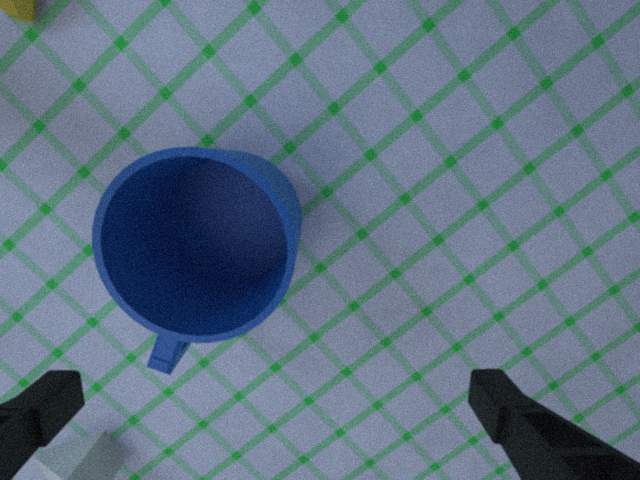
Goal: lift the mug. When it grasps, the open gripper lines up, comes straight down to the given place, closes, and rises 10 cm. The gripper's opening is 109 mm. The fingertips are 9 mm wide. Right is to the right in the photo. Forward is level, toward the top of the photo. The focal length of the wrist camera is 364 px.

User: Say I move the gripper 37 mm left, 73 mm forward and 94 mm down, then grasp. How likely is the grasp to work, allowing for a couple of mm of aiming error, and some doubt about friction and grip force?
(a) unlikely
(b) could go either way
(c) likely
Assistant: a

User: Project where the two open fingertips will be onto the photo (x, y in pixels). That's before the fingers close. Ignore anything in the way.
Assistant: [104, 138] and [328, 139]

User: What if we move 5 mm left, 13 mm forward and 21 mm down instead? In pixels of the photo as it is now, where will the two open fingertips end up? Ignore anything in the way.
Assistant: [104, 313] and [432, 312]

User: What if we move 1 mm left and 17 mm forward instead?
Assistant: [69, 330] and [469, 330]

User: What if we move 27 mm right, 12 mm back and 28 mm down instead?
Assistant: [209, 368] and [505, 367]

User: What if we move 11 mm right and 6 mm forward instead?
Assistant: [119, 368] and [507, 367]

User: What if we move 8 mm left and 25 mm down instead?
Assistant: [105, 344] and [417, 343]

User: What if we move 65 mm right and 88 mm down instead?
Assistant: [314, 282] and [522, 282]

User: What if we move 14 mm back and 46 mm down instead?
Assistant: [156, 348] and [420, 348]
